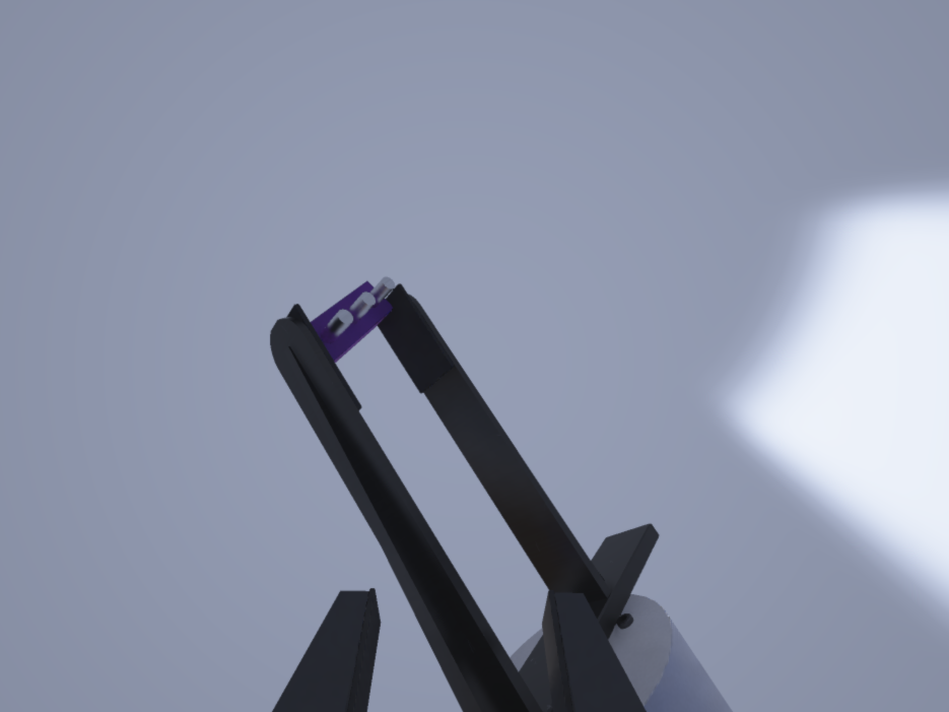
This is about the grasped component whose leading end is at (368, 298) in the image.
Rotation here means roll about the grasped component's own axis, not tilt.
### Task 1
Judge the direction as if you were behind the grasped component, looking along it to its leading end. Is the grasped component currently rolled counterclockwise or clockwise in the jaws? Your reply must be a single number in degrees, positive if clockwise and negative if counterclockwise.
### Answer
19
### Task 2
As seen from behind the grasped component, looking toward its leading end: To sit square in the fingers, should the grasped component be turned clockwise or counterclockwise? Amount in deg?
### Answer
19° counterclockwise
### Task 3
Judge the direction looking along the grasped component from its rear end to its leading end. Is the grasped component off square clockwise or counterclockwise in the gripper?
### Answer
clockwise
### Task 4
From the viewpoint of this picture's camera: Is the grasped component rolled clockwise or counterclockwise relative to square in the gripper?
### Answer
counterclockwise
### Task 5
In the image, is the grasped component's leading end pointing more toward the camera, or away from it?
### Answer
toward
